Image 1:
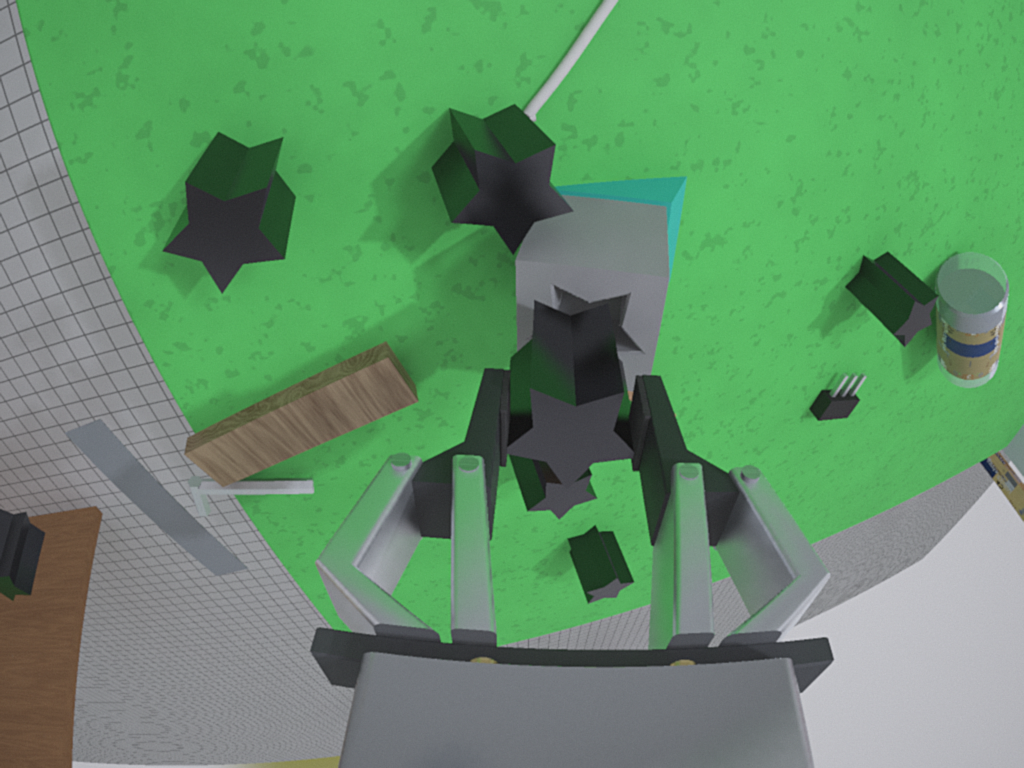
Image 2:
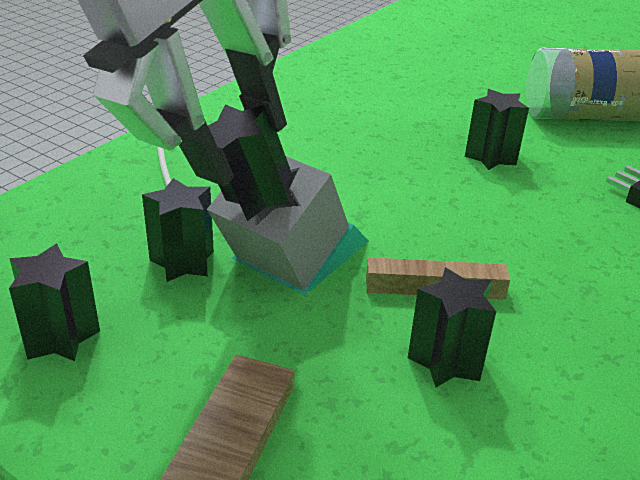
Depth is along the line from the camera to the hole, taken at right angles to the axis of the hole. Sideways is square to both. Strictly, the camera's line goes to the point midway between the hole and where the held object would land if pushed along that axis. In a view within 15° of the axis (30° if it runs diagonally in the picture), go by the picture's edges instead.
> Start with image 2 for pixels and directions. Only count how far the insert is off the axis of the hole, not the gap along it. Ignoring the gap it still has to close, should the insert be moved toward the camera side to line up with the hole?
No
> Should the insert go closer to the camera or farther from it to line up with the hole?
Farther
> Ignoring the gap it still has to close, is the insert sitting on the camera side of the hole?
Yes
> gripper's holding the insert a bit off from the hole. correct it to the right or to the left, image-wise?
to the right
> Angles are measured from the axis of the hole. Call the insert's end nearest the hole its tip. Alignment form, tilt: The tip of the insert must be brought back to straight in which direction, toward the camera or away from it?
The tip must be brought back 11° away from the camera.
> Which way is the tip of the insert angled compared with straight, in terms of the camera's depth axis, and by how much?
Toward the camera, 11°
